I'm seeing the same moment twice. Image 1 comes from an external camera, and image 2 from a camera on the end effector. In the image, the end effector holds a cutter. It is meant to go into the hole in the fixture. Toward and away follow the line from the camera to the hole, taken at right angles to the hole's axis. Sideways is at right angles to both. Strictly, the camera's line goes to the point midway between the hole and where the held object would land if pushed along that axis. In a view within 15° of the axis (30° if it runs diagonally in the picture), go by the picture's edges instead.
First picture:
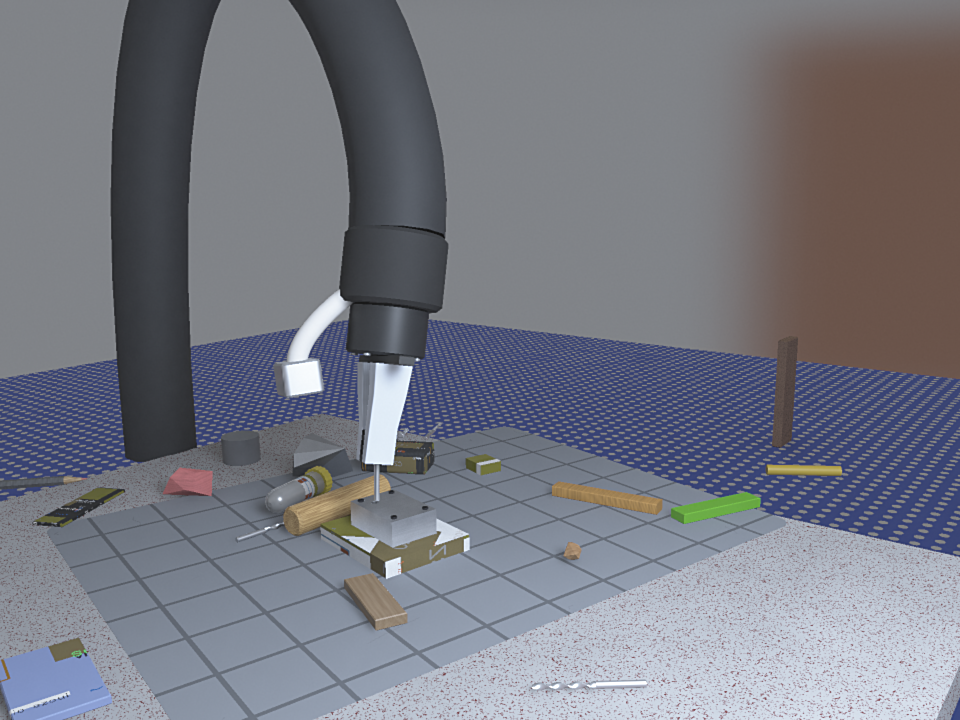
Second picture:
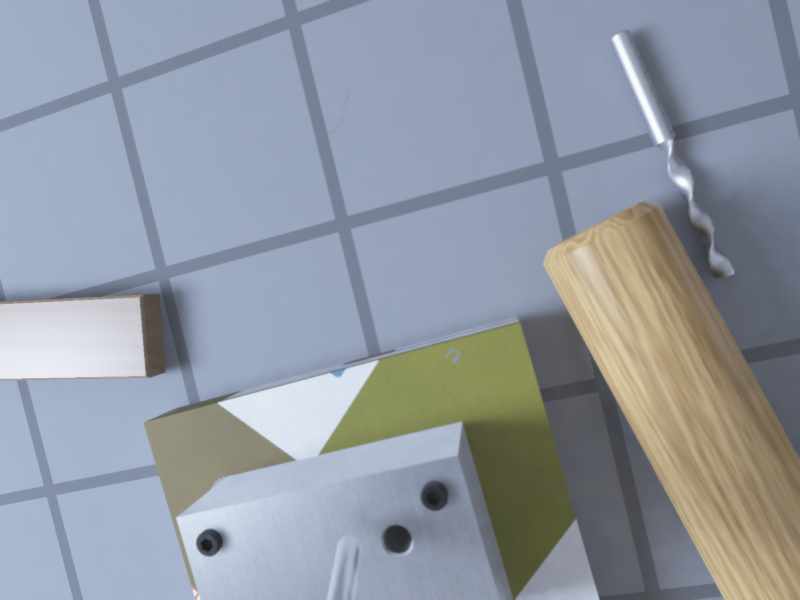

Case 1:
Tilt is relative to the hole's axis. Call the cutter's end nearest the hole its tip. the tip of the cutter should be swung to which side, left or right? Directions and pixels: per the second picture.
right
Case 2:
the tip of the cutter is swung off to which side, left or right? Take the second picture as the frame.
left
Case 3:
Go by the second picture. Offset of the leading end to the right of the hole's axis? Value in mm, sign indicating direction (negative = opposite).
-7
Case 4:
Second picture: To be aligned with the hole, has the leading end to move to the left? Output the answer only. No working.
no
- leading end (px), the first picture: (376, 500)
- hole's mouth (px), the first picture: (375, 502)
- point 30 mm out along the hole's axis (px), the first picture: (373, 462)
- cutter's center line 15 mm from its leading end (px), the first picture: (376, 479)
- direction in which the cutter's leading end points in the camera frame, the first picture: [-0.01, 1.00, 0.02]
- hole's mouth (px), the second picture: (397, 540)
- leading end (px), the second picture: (349, 544)
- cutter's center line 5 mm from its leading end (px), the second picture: (346, 565)
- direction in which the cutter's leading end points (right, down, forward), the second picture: [0.00, -0.15, 0.99]
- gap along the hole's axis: 4 mm
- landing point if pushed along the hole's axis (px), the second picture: (355, 532)
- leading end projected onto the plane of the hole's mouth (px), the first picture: (376, 505)
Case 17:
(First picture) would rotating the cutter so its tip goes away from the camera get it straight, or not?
yes
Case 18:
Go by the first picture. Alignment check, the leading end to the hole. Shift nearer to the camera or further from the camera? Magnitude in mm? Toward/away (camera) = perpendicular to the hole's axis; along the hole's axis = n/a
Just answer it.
7 mm further
